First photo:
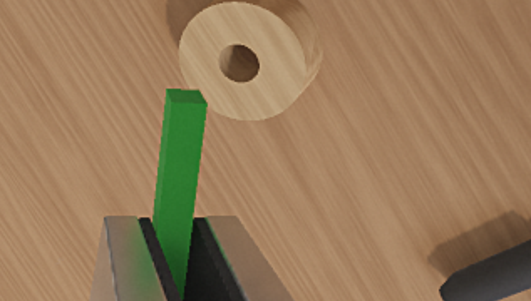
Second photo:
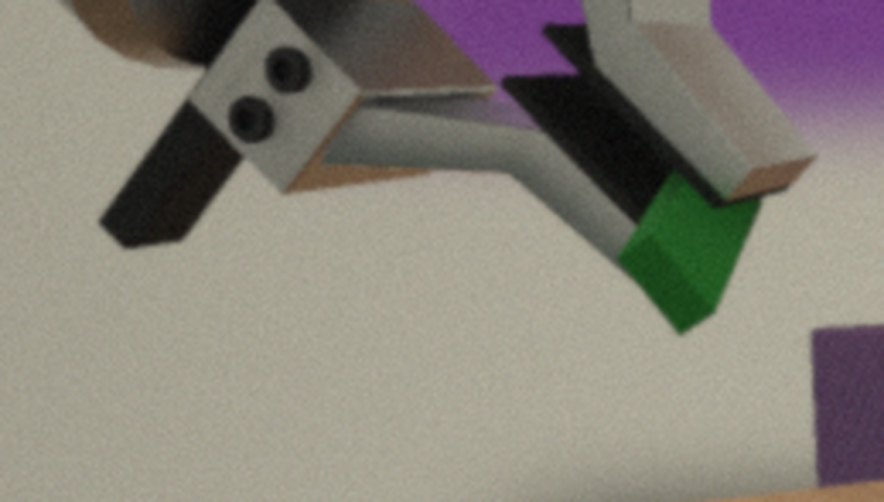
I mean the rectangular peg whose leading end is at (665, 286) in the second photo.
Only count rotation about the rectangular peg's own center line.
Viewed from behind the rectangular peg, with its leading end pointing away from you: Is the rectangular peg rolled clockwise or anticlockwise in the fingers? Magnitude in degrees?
anticlockwise, 13°
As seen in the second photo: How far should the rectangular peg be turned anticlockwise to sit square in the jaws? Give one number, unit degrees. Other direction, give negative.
13
